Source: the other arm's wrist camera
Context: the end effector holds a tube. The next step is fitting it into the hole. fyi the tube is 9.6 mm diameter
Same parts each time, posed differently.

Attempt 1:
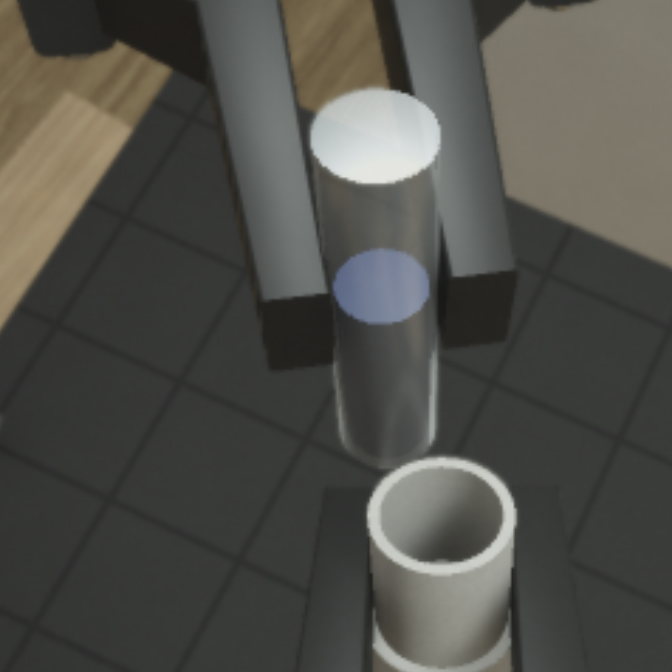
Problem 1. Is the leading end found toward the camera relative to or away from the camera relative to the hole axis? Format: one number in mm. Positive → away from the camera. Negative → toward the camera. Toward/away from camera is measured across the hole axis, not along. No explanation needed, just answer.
1.8
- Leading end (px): [387, 432]

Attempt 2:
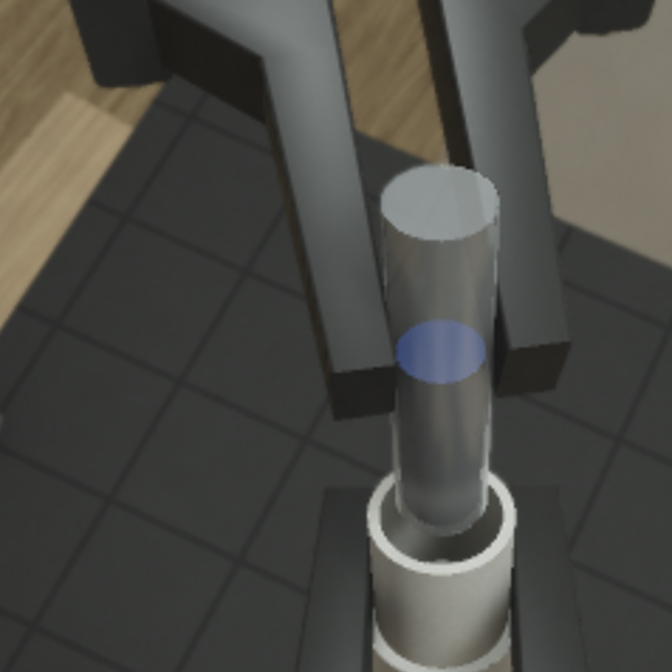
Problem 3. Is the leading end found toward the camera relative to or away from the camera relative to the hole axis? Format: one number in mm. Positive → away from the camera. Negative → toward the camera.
0.0
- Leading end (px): [441, 503]

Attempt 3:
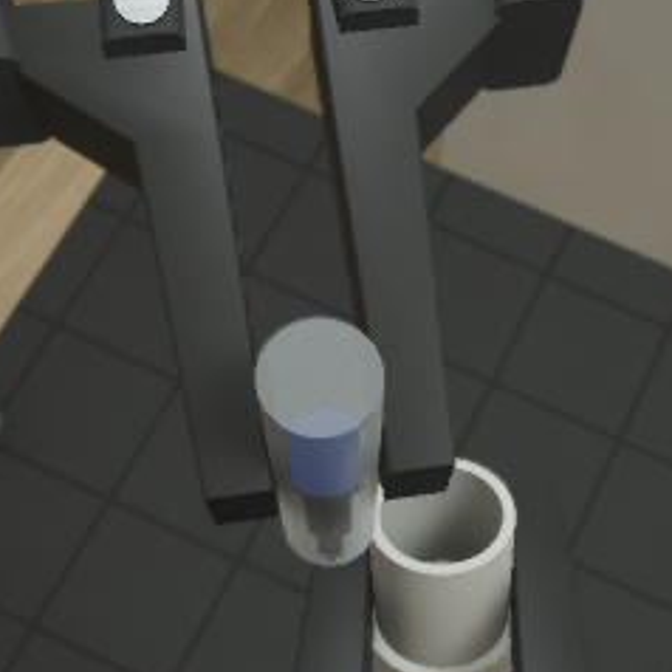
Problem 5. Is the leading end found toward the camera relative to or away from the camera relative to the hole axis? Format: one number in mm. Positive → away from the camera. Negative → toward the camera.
-1.9
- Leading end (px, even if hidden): [329, 523]

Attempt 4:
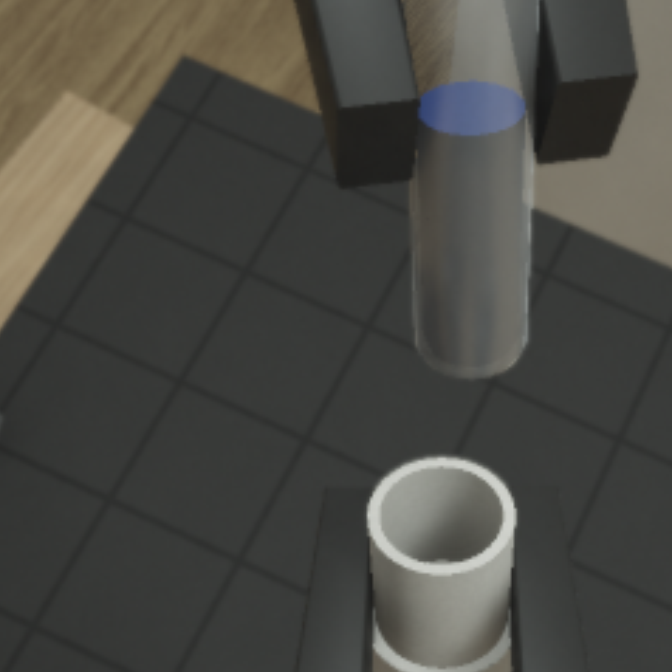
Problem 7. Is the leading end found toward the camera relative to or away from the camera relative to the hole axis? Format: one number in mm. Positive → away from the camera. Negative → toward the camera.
-3.7
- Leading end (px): [470, 347]

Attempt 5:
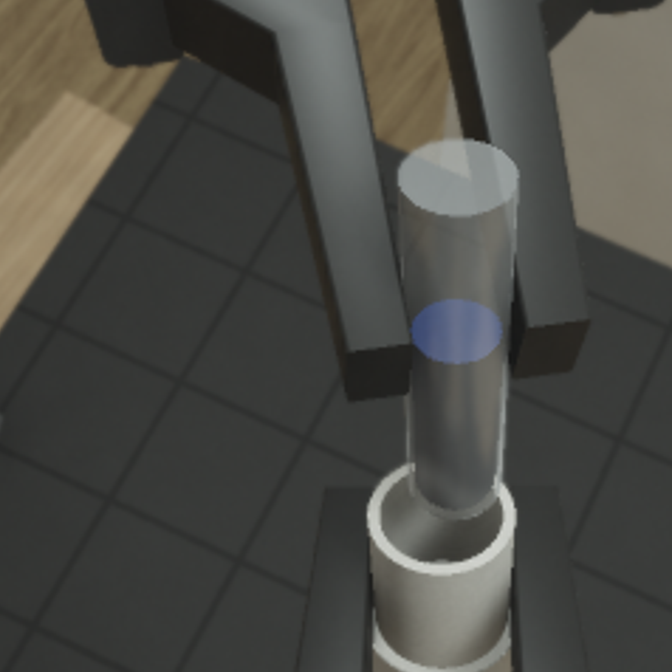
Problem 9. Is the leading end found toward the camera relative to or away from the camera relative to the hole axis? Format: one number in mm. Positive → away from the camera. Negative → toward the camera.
0.2
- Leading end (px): [454, 487]

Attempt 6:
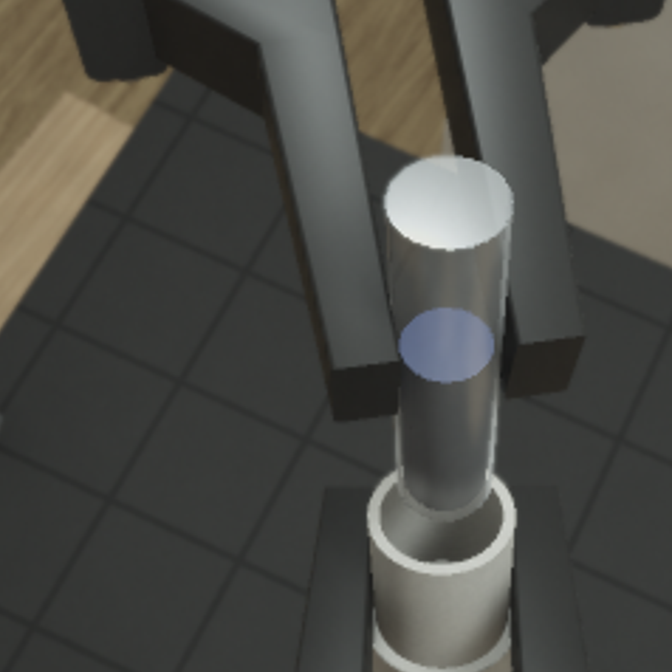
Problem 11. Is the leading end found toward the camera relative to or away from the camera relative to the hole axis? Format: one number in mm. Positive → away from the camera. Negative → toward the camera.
-1.5
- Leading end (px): [444, 484]

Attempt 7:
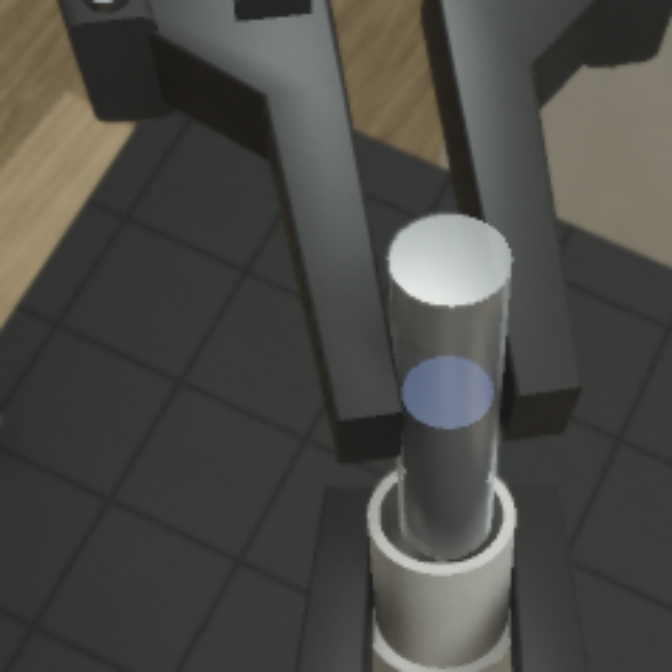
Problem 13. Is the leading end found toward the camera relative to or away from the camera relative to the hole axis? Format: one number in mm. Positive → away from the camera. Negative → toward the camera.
-2.5
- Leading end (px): [445, 523]

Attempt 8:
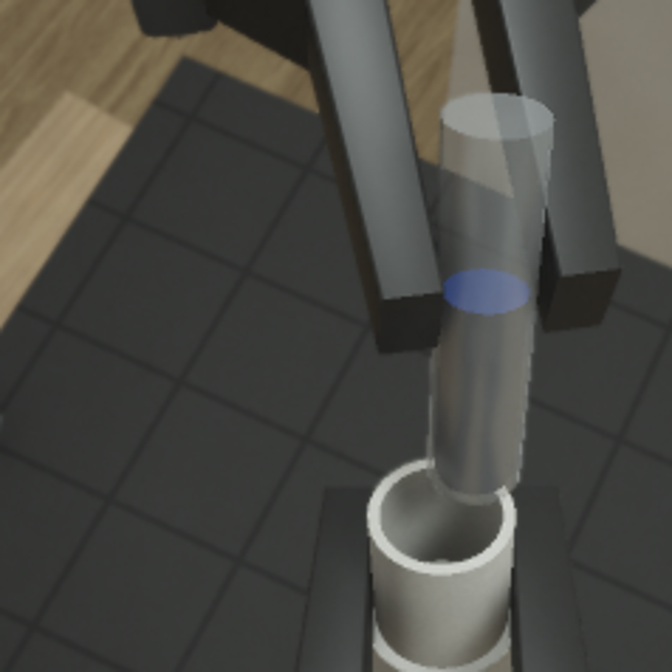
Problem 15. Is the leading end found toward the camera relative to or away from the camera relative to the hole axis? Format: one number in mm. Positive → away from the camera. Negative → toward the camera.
1.5
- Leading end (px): [472, 478]
